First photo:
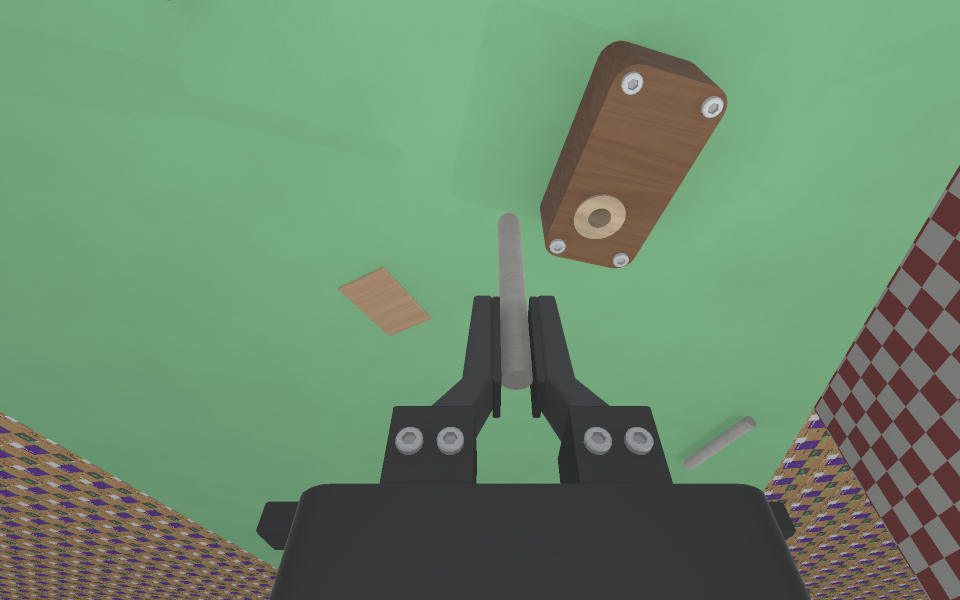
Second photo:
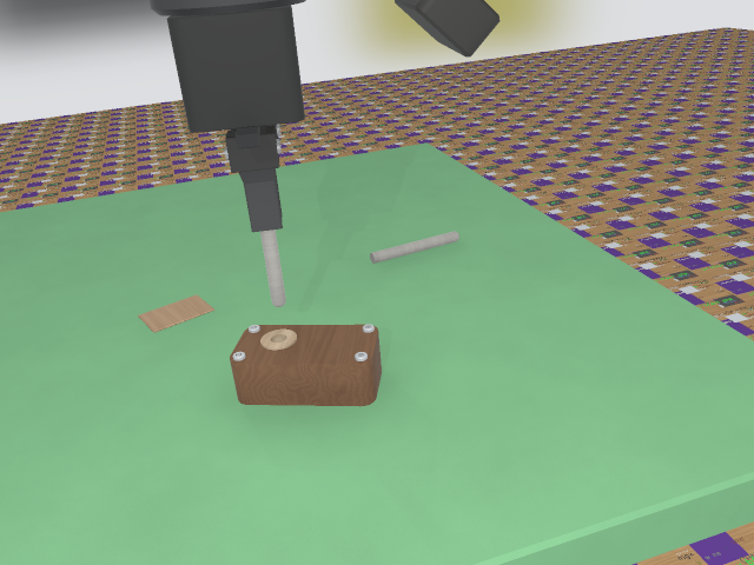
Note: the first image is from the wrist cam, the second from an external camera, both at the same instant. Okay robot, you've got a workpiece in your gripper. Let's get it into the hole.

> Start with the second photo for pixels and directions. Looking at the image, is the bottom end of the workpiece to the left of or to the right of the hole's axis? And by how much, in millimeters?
Right, 3.3 mm

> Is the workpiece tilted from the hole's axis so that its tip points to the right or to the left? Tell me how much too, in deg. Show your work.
Tip at (279, 306)
30 mm back along its center line: (272, 258)
If it were straight, that would be at (272, 258)
The difference has a component of 0.0 px to the left
At about 1.82 px/mm, that's 0.0 / 1.82 = 0.0 mm
Its tail end leans asin(0.0 / 30) = 0° that way
So: 0°

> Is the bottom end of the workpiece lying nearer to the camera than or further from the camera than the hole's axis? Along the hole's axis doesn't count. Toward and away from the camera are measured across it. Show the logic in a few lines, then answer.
The second photo: tip at (279, 306), hole at (278, 338)
The first photo: tip at (508, 217), hole at (599, 218)
Let g be the gap along the axis, d the offset away from the second photo's camera, and s the offset to the right in the second photo
s ≈ 3.3 mm
In the second photo it looks 18.1 mm out along the axis: 0.87 g + 0.5 d = 18.1
In the first photo it looks -31.1 mm across the axis (right is positive): -0.94 d + 0.34 s = -31.1
Solving: g = 1.1 mm, d = 34.3 mm
So: Further
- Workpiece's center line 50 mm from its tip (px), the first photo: (513, 313)
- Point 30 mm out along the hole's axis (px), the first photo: (615, 269)
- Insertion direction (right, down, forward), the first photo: [0.00, -0.70, 0.72]
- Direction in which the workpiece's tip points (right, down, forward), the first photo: [0.00, -0.70, 0.72]
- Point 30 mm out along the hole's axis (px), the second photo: (270, 288)
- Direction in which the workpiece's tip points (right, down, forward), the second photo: [0.08, 0.89, 0.44]
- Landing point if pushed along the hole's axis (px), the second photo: (280, 308)
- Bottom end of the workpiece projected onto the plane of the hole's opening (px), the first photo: (508, 216)

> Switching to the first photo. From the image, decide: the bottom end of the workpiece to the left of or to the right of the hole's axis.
Left

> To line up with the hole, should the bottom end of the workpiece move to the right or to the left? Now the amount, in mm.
Right, 33.1 mm
